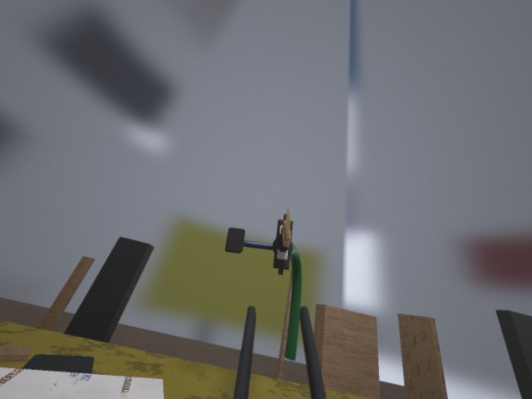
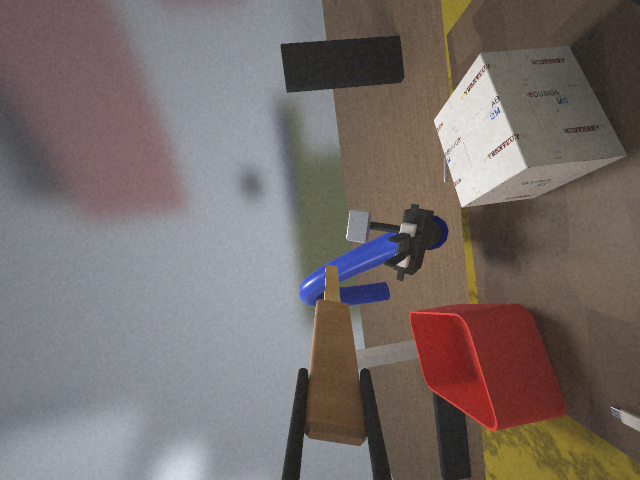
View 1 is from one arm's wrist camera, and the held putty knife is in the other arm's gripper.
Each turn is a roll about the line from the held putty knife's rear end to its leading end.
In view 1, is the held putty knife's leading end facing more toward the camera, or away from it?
Toward
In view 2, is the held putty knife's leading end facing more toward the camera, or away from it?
Away
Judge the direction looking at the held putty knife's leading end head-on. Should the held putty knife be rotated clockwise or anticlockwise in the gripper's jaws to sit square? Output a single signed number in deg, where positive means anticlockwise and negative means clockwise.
-11
